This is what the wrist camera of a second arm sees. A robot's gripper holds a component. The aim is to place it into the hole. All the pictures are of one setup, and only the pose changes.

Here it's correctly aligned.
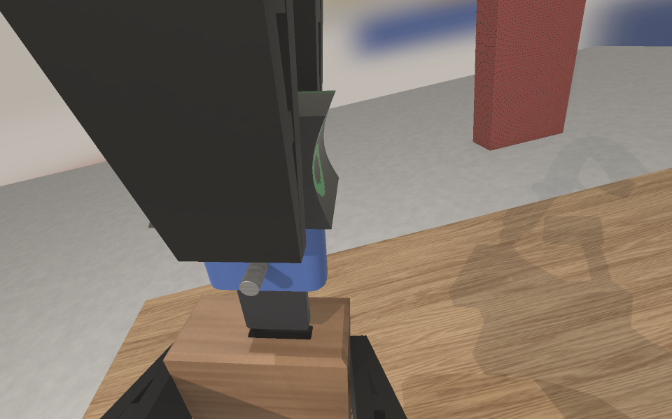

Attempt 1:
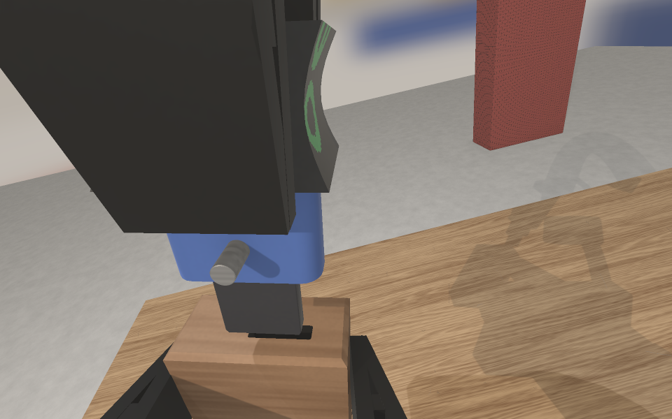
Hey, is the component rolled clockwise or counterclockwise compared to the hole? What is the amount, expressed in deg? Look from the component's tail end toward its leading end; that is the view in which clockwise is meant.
0°
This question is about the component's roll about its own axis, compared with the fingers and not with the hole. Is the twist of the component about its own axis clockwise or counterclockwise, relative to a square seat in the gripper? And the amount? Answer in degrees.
0°
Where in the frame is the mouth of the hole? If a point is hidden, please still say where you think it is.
[280, 331]
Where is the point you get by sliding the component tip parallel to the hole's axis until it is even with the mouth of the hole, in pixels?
[274, 365]
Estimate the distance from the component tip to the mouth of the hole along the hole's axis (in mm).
11.7

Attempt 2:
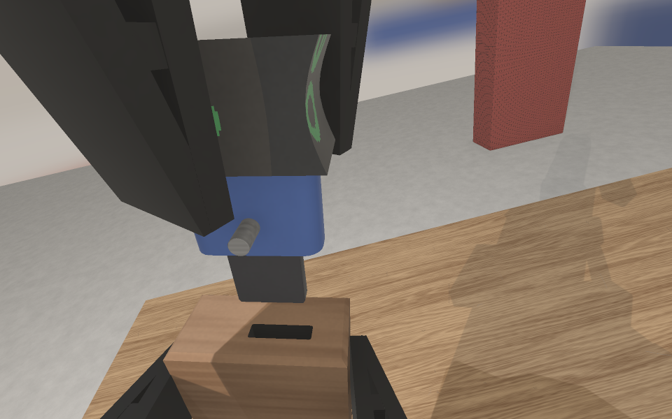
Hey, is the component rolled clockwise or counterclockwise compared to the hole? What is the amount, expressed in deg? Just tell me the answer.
0°
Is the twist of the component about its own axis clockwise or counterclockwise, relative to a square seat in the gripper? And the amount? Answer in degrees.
28° counterclockwise
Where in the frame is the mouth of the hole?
[280, 331]
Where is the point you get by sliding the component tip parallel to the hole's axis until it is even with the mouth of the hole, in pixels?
[280, 331]
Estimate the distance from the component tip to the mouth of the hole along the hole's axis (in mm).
10.9

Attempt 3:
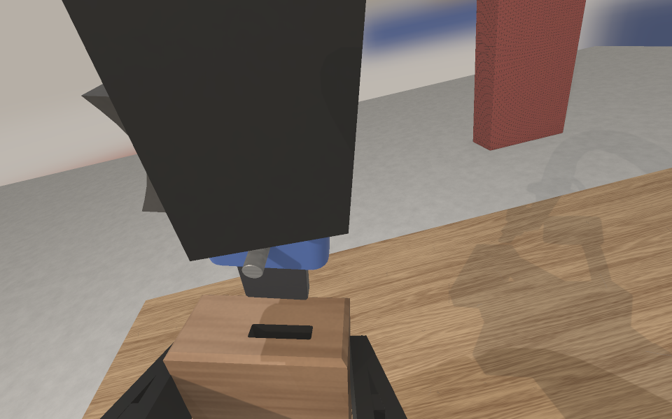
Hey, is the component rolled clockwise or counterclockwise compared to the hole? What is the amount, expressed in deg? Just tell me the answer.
1° counterclockwise
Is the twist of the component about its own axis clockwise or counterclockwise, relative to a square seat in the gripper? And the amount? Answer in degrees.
17° clockwise
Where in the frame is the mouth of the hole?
[280, 331]
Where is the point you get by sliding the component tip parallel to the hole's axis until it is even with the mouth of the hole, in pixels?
[282, 317]
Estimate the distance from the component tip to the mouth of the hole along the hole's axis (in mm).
8.0

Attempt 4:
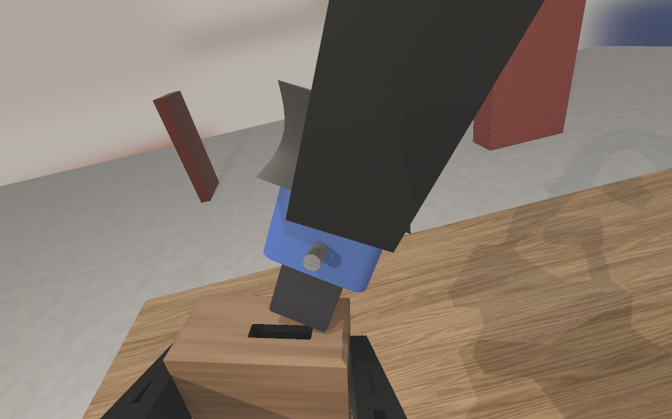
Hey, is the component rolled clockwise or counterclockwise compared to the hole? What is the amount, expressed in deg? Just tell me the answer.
9° clockwise
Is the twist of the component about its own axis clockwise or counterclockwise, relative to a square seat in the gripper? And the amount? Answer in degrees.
9° clockwise
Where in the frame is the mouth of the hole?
[280, 331]
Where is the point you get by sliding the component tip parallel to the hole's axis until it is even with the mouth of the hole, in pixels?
[299, 324]
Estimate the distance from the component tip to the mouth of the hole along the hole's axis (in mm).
2.4

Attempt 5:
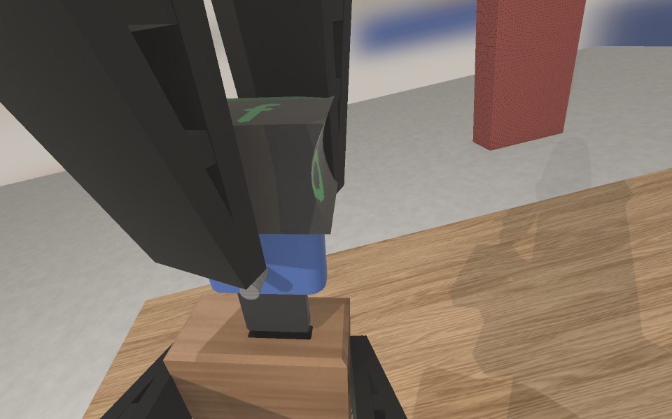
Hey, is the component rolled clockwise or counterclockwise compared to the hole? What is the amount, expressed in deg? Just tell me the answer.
0°
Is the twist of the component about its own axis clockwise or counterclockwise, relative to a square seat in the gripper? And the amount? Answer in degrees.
21° counterclockwise
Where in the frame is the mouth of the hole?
[280, 331]
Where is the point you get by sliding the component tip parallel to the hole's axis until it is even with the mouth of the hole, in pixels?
[280, 331]
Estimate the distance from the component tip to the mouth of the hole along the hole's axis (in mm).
1.8

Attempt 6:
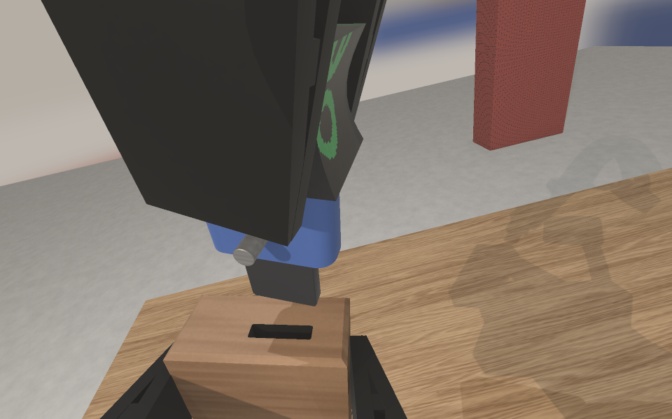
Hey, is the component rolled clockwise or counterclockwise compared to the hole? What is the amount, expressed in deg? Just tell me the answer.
11° clockwise
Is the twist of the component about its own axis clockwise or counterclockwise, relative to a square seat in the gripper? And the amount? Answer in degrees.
0°
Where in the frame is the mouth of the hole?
[280, 331]
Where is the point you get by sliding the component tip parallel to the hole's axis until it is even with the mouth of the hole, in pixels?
[293, 332]
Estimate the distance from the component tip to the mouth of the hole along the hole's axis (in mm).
11.7

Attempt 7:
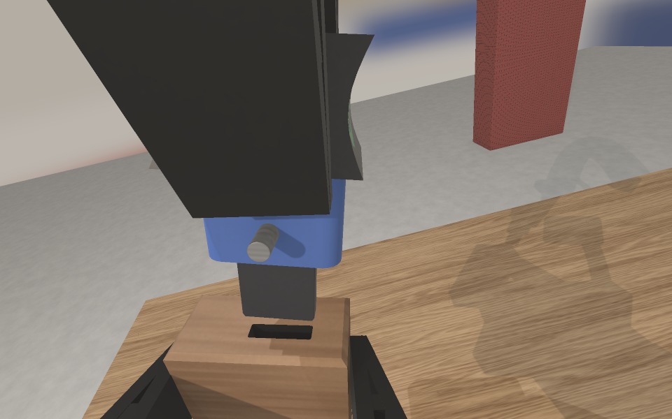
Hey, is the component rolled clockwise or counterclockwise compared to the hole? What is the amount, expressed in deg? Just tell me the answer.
0°
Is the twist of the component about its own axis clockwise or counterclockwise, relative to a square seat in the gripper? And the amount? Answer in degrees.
0°
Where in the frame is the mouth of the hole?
[280, 331]
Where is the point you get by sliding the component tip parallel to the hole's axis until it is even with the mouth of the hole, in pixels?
[286, 348]
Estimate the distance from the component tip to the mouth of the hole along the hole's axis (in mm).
11.1
